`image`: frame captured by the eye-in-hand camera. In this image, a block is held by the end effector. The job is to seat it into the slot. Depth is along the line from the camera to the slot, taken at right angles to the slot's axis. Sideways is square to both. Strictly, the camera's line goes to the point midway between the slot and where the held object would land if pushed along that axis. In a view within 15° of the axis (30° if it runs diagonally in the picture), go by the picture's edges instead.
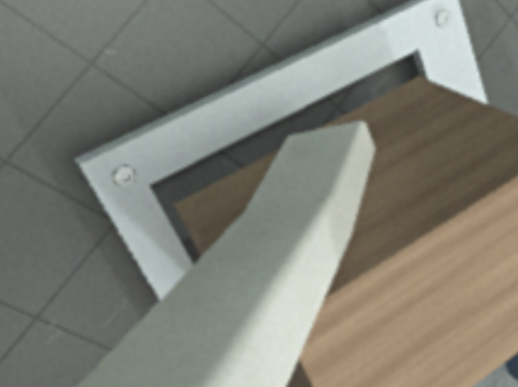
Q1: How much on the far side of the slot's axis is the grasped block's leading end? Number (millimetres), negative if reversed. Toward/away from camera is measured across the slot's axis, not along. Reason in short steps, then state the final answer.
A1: Leading end at (333, 200), slot at (327, 187)
Gap along the axis ≈ 6.0 mm
Pushed straight in, it lands at (321, 191)
Its miss has a component of 2.2 px nearer to the camera
Scale that way ≈ 3.89 px/mm
Offset = 2.2 / 3.89 = 0.6 mm
Final answer: -0.6

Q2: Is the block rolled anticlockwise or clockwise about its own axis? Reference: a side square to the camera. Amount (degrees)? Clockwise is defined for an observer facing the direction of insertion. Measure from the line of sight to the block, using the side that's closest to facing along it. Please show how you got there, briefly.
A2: Across its leading end, its midline runs from (209, 271) to (440, 138)
Square to the camera, that would run from (247, 308) to (414, 97)
So it's rolled about 26° clockwise
Final answer: 26° clockwise

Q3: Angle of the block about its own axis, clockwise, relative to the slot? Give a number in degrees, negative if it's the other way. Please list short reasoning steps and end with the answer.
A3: Across its leading end, its midline runs from (209, 271) to (440, 138)
Matched to the slot, that would run from (209, 271) to (440, 138)
So it's rolled about 0°
Final answer: 0
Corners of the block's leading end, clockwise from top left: (173, 204), (419, 75), (459, 196), (242, 331)
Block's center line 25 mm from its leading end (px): (390, 242)
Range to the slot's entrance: 18.8 cm
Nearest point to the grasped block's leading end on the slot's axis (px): (339, 196)
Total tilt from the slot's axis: 0°
